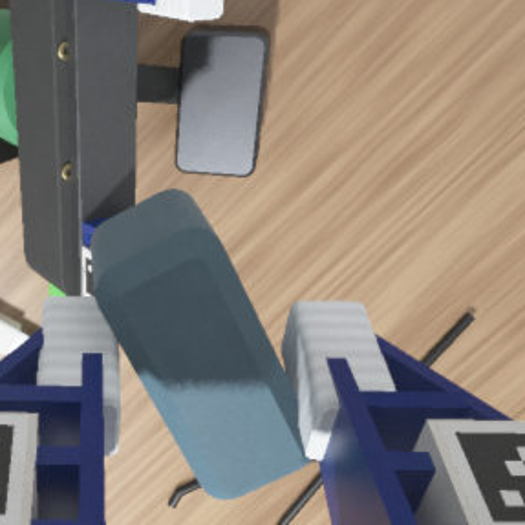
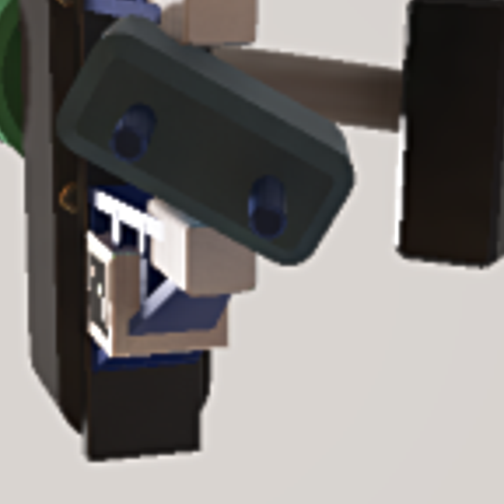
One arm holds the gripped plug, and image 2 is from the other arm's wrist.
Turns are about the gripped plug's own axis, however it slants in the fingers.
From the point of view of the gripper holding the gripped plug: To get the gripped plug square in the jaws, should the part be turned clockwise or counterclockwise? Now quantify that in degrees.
Clockwise, 30 degrees
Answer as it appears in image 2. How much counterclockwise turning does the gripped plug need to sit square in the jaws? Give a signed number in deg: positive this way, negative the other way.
+30
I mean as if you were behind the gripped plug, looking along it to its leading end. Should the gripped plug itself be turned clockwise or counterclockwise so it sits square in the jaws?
Clockwise
